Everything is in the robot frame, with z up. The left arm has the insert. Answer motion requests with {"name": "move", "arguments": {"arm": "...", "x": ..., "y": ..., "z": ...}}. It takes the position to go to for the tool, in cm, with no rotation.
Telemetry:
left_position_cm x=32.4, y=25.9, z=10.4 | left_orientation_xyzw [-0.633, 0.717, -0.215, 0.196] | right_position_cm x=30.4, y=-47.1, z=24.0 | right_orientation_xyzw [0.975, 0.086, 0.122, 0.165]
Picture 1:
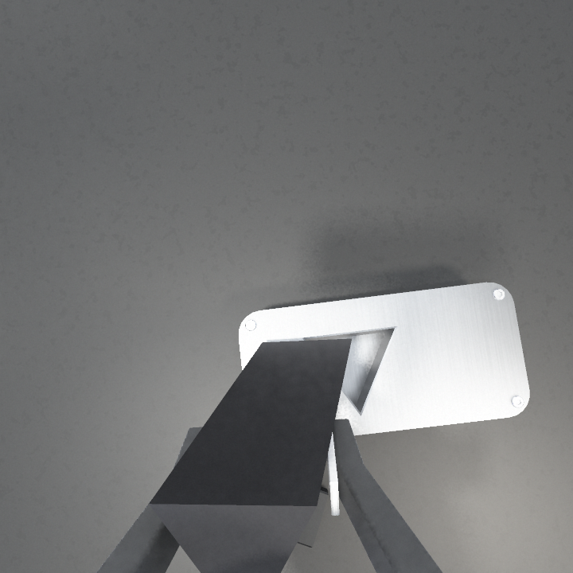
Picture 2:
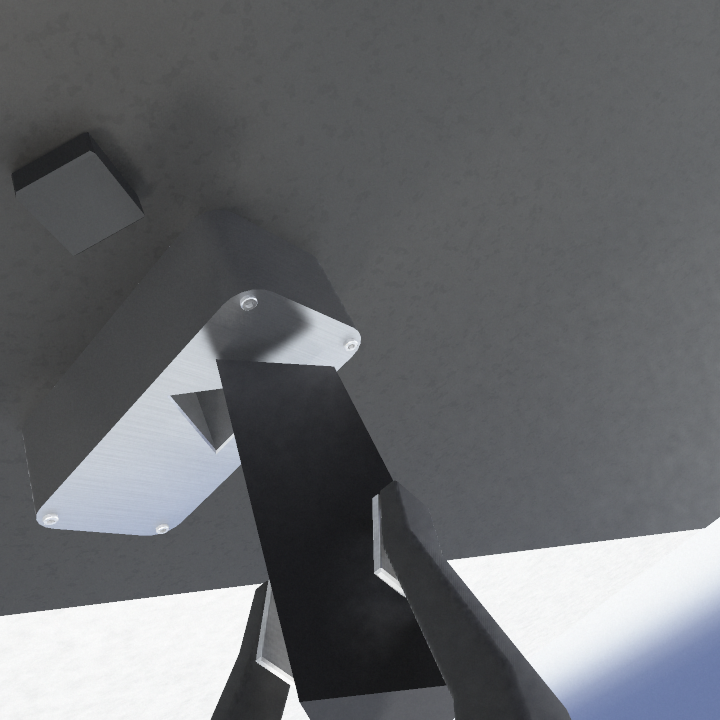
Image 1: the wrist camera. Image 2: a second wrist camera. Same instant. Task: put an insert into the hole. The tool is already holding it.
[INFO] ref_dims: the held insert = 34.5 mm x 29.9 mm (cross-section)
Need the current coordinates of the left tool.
x=32.4, y=25.9, z=10.4
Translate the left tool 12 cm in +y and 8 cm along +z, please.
{"name": "move", "arguments": {"arm": "left", "x": 32.4, "y": 37.9, "z": 18.4}}
